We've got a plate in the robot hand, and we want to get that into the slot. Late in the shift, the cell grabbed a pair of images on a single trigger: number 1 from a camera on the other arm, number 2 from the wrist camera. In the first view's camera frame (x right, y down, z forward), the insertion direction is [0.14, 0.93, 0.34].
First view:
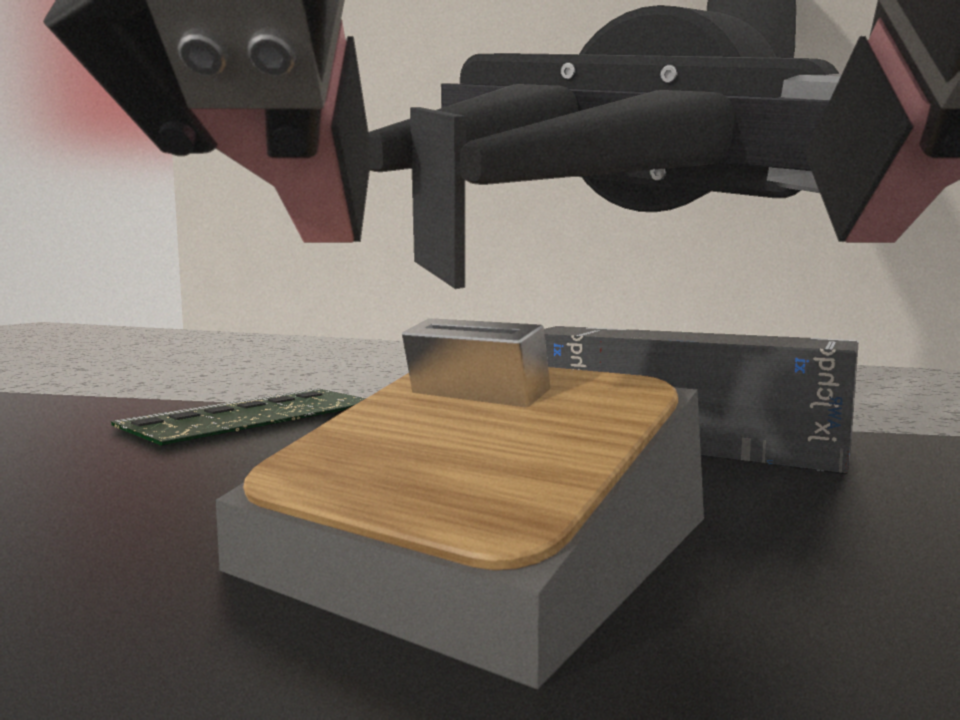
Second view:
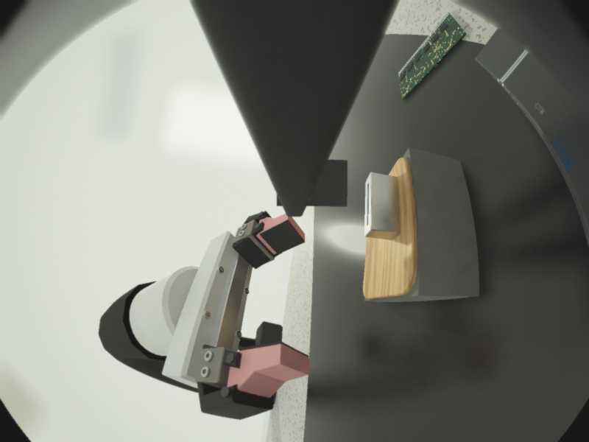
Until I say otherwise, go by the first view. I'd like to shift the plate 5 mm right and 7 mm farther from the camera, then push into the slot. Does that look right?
No. That move goes the wrong way. Tilt the plate's tail end 8° left and 4° farther from the camera, pivoting on its tip. Roll it 31° counterclockwise, as seen from its tail end. Move the plate 5 mm right and 7 mm closer to the camera. Then push it straight in.

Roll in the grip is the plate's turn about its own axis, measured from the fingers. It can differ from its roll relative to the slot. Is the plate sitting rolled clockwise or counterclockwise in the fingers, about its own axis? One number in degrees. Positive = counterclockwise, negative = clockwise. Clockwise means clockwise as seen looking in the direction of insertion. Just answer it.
-31
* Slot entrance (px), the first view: [470, 328]
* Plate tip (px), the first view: [438, 274]
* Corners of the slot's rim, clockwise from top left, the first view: [424, 327], [432, 323], [518, 329], [512, 333]
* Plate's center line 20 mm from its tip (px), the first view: [437, 188]
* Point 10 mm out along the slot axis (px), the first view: [464, 286]
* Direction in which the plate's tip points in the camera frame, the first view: [-0.01, 0.92, 0.40]
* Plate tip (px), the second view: [347, 183]
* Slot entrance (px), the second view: [367, 203]
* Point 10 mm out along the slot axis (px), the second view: [349, 200]
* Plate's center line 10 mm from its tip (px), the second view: [328, 182]
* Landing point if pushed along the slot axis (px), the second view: [369, 186]
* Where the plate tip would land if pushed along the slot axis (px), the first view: [446, 323]
